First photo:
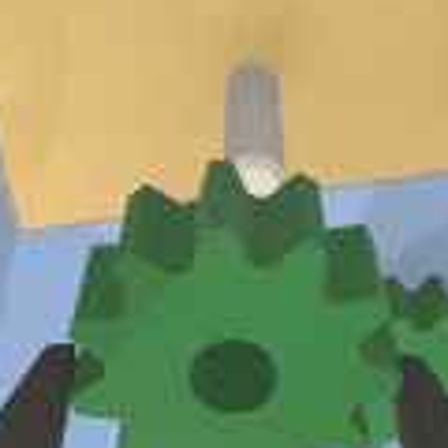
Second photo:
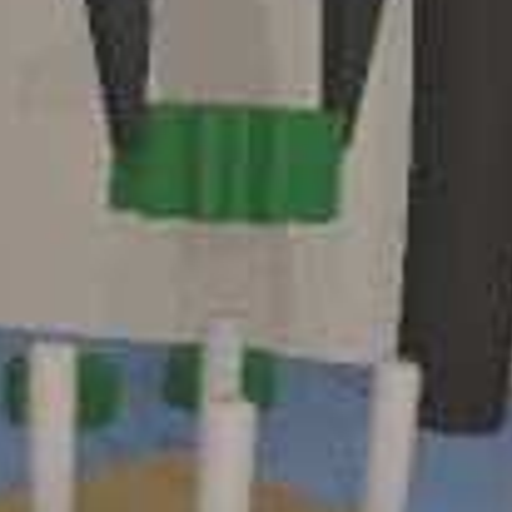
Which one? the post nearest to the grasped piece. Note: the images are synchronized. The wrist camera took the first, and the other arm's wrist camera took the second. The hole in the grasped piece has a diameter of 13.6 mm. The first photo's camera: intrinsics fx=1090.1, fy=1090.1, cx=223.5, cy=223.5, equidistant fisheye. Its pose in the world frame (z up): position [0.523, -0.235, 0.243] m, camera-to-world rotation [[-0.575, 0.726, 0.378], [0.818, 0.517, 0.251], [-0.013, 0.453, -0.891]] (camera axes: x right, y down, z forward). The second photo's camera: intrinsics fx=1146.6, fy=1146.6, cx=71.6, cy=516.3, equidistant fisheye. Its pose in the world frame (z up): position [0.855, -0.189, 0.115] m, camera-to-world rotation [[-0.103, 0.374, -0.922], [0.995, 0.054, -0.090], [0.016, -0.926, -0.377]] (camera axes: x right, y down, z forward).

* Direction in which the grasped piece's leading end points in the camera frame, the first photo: [0.01, -0.45, 0.89]
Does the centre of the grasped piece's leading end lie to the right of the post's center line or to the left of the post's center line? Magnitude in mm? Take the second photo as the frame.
Left, 3.4 mm
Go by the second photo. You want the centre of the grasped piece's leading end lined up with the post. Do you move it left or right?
Right
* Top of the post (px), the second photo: [229, 399]
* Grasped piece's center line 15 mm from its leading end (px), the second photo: [226, 143]
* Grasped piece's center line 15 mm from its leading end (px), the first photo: [233, 346]
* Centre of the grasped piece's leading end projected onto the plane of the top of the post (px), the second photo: [214, 401]
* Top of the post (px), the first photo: [255, 188]
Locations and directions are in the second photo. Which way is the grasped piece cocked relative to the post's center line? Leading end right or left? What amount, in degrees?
0°
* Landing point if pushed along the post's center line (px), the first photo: [235, 186]
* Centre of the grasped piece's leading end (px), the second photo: [223, 210]
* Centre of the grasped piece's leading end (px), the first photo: [234, 297]
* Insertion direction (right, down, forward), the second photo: [-0.02, 0.93, 0.38]
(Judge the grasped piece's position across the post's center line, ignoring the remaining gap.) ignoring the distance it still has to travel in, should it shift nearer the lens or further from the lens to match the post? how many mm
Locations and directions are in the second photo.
further from the lens, 2.2 mm
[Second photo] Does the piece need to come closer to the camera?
No.
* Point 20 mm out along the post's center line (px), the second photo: [234, 315]
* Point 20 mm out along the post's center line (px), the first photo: [256, 233]
